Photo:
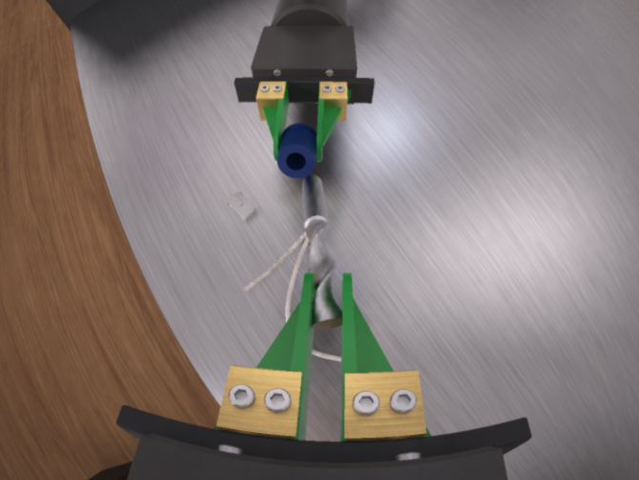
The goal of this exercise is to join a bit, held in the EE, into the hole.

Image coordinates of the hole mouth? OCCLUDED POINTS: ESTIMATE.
[295, 161]
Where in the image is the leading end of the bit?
[311, 183]
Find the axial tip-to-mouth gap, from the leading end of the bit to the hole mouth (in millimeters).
5.9 mm
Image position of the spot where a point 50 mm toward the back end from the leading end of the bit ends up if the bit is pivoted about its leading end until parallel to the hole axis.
[306, 248]
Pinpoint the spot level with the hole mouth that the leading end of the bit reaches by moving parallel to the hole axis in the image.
[312, 177]
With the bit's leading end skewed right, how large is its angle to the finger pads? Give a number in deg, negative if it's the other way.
-7
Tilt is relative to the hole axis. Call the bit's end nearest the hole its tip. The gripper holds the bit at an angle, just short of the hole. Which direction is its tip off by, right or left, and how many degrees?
Left, 5 degrees
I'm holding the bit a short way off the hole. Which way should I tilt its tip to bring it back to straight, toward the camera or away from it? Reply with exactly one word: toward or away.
toward
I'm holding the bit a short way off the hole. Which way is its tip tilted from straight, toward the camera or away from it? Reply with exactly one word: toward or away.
away
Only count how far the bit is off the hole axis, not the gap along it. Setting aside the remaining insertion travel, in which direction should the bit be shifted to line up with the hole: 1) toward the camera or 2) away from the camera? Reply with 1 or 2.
1
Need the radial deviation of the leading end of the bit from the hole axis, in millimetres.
12.6 mm
